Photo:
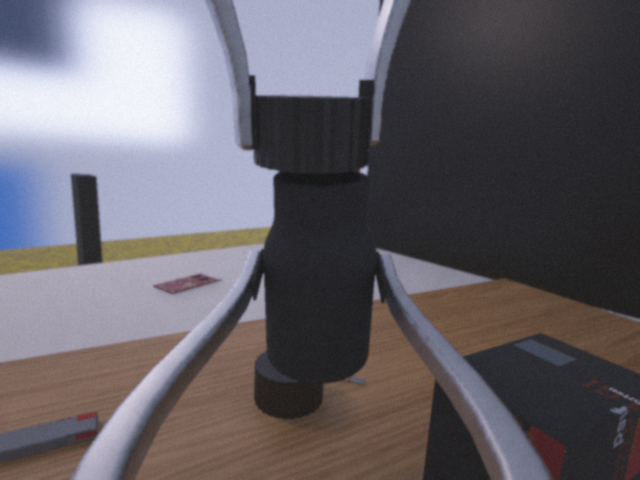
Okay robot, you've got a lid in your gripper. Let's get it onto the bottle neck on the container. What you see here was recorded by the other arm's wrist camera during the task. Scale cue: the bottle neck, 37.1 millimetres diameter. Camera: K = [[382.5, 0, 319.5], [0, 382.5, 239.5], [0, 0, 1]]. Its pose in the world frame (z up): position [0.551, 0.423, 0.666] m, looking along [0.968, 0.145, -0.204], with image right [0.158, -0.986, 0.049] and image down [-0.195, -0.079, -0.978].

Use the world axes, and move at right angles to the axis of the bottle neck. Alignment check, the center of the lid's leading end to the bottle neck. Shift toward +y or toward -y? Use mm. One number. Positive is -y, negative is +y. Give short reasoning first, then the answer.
Move to the right ≈ 4.1 mm, along [0.17, -0.99, 0.03]
Move away from the viewer ≈ 0.3 mm, along [0.97, 0.17, 0.17]
y: 4.1 × -0.99 + 0.3 × 0.17 = -4.0 mm
Answer: 4.0
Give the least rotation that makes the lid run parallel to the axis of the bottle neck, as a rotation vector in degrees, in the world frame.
[0, 0, 0]
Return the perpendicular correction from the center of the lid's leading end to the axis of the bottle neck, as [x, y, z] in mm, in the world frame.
[1.0, -4.0, 0.2]
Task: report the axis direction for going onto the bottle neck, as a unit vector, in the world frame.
[0.17, 0.00, -0.99]
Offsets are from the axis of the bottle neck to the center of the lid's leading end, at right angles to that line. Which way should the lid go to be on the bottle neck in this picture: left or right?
right
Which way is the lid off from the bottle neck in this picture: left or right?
left
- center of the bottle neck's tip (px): [321, 175]
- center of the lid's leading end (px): [311, 162]
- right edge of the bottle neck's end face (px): [368, 176]
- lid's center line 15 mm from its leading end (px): [311, 120]
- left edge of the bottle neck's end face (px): [275, 174]
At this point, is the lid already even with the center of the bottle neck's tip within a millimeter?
no
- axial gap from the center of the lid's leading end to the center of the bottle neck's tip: 5.1 mm
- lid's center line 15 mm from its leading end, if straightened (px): [311, 120]
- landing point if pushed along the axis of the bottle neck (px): [310, 175]
